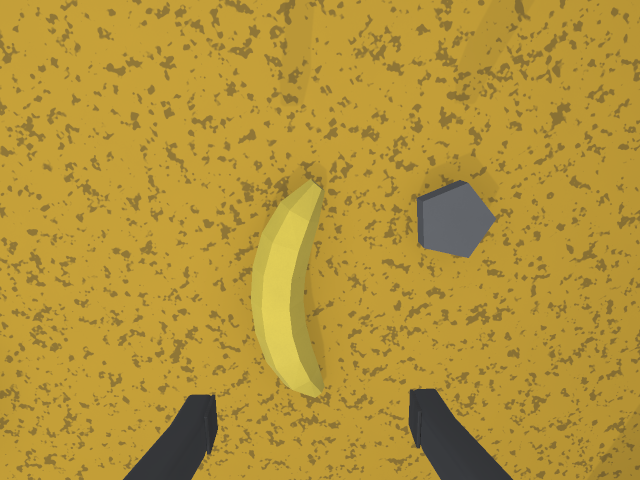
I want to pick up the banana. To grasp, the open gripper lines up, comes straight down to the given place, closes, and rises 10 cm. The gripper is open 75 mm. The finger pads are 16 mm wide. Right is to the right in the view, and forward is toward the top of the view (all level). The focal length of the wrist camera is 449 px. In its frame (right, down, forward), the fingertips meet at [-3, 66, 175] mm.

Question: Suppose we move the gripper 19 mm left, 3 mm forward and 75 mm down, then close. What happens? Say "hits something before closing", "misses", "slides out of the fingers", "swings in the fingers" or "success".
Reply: misses

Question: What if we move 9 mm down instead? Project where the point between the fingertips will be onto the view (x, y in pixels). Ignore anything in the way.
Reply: [313, 396]

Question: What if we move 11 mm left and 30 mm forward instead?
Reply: [282, 338]

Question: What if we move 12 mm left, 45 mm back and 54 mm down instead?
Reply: [289, 421]

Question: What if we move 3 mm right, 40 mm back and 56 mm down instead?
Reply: [317, 411]

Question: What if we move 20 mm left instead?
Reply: [262, 410]

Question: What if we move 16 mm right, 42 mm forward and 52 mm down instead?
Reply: [345, 265]

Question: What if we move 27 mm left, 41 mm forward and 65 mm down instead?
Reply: [257, 261]

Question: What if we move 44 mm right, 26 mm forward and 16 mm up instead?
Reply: [441, 370]
